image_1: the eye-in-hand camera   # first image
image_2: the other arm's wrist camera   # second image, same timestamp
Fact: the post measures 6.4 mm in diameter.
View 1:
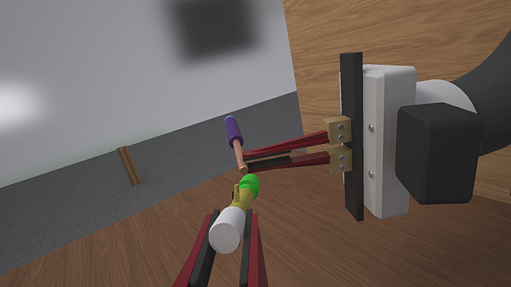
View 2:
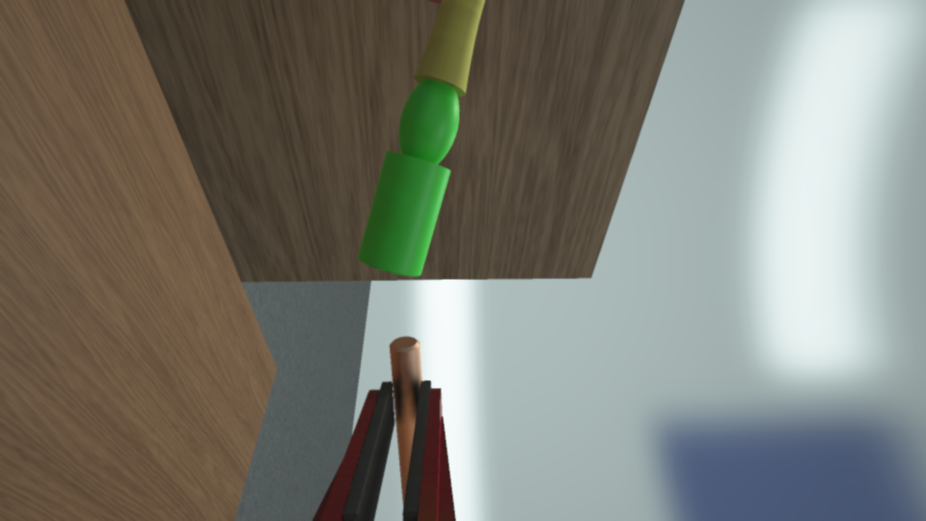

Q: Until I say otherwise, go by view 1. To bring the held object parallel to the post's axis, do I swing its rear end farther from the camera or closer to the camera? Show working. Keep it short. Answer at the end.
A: Leading end at (250, 183)
50 mm back along its center line: (239, 207)
If it were straight, that would be at (266, 236)
The difference has a component of 31.0 px closer to the camera
At about 1.9 px/mm, that's 31.0 / 1.9 = 16.3 mm
Its rear end leans asin(16.3 / 50) = 19° that way, so its leading end points farther from the camera
Final answer: Farther

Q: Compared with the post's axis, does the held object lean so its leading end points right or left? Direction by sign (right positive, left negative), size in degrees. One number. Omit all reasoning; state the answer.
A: 9

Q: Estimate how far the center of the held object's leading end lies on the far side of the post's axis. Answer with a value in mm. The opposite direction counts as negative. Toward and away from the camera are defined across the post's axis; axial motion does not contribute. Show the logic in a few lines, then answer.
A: View 1: leading end at (250, 183), post at (244, 170)
View 2: leading end at (389, 266), post at (404, 342)
Let g be the gap along the axis, d the offset away from view 1's camera, and s the offset to the right in view 1
s ≈ 1.8 mm
In view 1 it looks 9.0 mm out along the axis: 0.43 g + 0.9 d - 0.01 s = 9.0
In view 2 it looks 14.3 mm out along the axis: 0.89 g + 0.02 d - 0.46 s = 14.3
Solving: g = 17.0 mm, d = 1.9 mm
Final answer: 1.9

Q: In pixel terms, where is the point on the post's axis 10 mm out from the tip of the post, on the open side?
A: (245, 176)

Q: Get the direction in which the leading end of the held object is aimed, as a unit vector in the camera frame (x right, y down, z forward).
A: [0.08, -0.05, 1.00]

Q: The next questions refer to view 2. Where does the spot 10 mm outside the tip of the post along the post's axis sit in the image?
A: (401, 297)

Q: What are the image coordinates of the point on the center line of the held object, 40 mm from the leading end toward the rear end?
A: (447, 57)

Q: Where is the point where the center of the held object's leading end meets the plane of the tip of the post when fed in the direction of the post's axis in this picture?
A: (395, 346)

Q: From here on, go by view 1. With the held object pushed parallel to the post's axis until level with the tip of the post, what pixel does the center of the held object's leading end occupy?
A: (247, 171)

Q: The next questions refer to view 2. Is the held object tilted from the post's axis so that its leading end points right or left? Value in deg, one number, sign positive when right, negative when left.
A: -20

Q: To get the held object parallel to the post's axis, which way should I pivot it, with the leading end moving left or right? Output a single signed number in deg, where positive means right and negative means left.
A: 20
